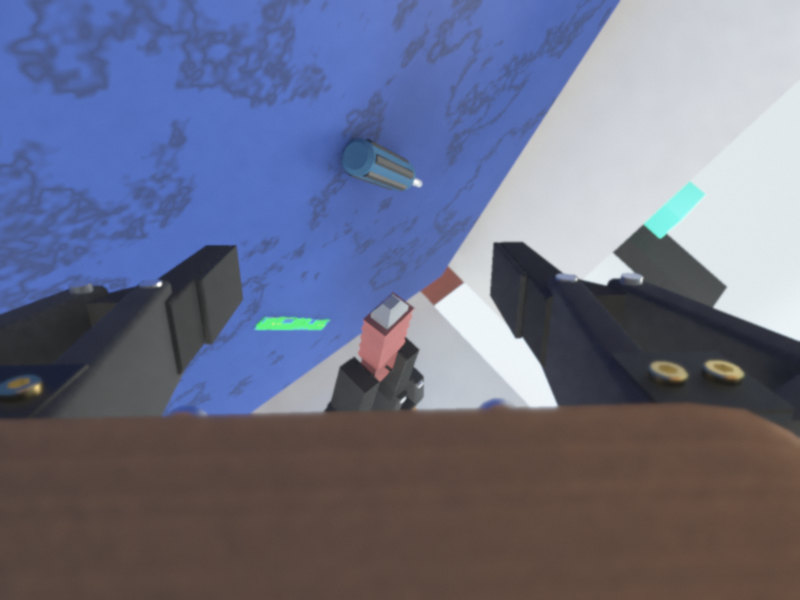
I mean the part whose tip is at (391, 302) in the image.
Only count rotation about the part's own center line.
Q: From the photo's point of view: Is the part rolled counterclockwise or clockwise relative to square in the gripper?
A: counterclockwise
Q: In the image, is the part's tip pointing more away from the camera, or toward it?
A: toward
